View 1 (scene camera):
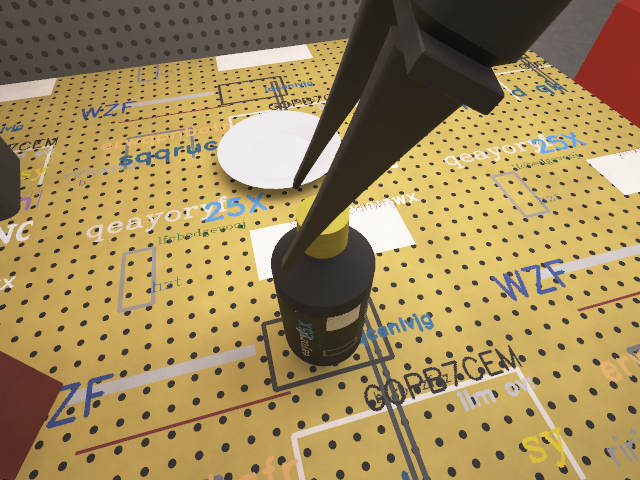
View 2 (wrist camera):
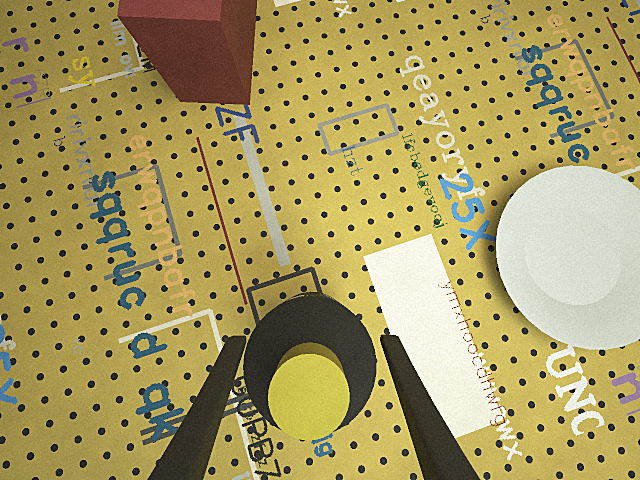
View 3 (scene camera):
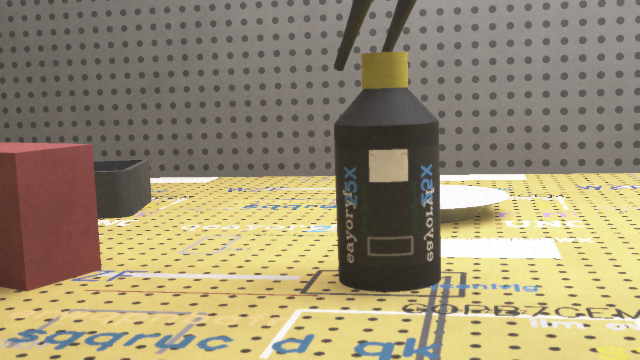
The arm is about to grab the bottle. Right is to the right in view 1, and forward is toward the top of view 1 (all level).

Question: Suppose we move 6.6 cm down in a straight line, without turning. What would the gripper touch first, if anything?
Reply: The bottle
